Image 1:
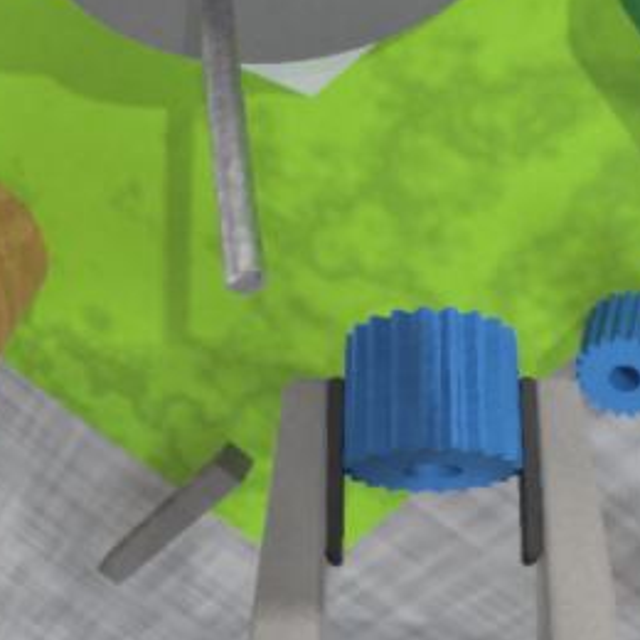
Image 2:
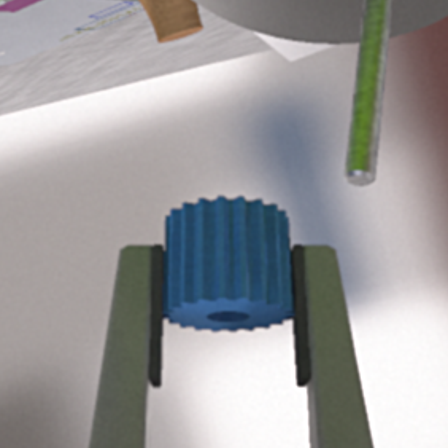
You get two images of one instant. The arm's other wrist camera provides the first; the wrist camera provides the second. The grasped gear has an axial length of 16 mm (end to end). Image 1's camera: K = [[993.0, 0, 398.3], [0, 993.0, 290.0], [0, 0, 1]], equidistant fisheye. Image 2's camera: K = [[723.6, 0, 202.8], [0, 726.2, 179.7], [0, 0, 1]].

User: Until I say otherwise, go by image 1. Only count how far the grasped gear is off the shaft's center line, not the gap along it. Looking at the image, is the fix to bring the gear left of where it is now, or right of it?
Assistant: The fix is to bring it left.
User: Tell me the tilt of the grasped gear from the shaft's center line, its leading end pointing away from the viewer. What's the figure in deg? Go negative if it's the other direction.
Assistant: -1.4
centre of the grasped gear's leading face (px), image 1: (431, 341)
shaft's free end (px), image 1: (246, 286)
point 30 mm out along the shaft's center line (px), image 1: (278, 517)
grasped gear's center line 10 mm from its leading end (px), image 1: (432, 420)
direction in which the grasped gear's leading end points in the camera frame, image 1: [0.00, -0.90, 0.43]
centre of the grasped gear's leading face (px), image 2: (226, 220)
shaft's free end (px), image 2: (359, 181)
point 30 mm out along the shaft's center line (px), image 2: (340, 354)
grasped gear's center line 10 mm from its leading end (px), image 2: (227, 278)
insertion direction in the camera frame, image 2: [0.18, -0.90, 0.40]
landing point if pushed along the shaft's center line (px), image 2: (237, 160)
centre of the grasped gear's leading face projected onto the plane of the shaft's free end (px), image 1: (413, 260)
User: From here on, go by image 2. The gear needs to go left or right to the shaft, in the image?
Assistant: Right
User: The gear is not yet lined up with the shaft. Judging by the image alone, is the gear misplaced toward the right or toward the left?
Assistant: Toward the left
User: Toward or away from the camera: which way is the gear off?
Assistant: Toward the camera
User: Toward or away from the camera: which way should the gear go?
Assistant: Away from the camera
